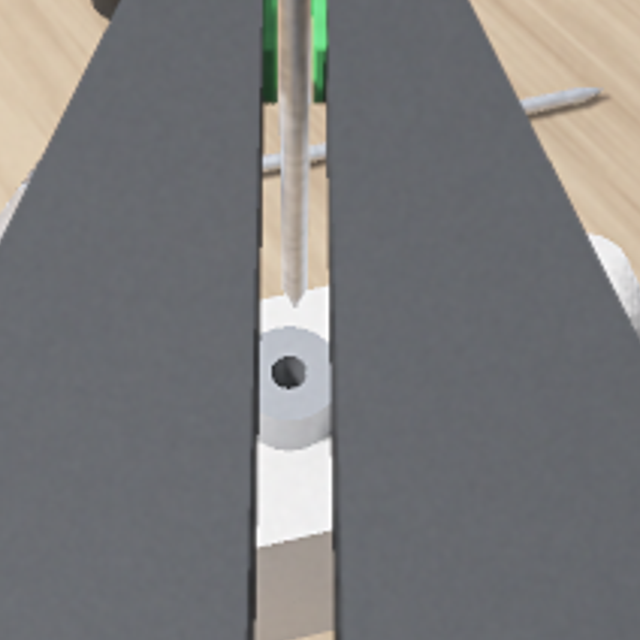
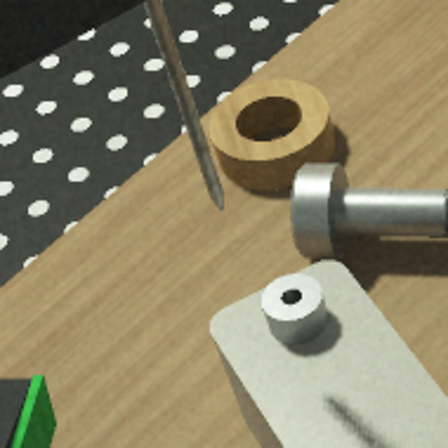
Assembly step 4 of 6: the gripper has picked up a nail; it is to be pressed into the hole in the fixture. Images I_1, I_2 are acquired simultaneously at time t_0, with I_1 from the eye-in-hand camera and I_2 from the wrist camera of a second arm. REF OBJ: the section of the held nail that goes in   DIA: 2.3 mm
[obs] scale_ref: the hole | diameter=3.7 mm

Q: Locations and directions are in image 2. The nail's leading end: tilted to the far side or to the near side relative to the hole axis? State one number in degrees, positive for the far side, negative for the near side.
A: 0
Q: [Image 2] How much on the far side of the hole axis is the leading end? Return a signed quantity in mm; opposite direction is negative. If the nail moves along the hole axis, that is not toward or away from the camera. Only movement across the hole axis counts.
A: -1
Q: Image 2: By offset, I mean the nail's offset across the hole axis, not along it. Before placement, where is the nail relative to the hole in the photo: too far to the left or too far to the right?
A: It's too far to the left.
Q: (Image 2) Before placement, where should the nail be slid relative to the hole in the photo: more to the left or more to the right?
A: It should be slid more to the right.
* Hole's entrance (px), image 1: x=289, y=372
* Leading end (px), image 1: x=294, y=306
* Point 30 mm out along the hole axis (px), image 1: x=288, y=196
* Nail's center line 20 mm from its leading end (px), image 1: x=294, y=167
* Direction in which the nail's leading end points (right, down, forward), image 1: [0.00, 0.71, 0.70]
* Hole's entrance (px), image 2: x=291, y=296
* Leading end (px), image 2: x=222, y=211
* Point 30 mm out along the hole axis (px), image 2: x=251, y=161
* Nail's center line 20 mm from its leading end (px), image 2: x=187, y=107
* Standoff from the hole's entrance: 23 mm
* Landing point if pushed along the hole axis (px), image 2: x=255, y=310
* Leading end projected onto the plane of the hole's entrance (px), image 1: x=294, y=432
